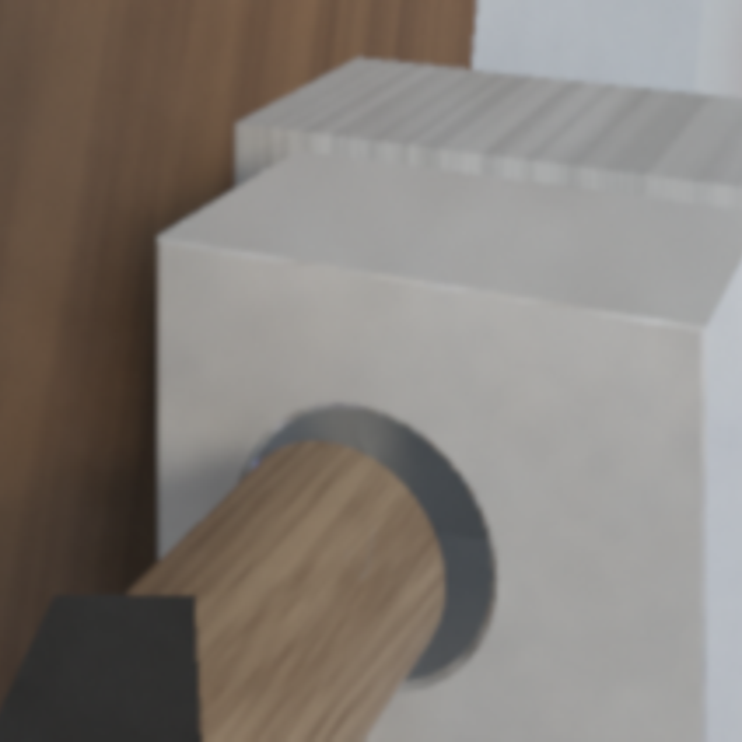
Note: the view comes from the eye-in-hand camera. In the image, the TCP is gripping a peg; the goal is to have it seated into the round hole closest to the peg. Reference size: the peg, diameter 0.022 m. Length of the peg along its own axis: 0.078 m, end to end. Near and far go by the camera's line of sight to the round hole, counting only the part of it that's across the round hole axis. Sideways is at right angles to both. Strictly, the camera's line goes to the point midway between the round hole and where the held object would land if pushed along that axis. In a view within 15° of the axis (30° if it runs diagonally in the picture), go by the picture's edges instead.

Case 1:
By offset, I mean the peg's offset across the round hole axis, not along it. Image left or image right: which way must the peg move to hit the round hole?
Image right

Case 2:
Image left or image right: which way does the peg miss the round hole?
Image left

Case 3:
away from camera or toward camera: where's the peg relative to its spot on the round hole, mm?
away from camera, 1 mm

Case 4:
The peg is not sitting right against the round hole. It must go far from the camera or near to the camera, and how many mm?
Near to the camera, by 1 mm.
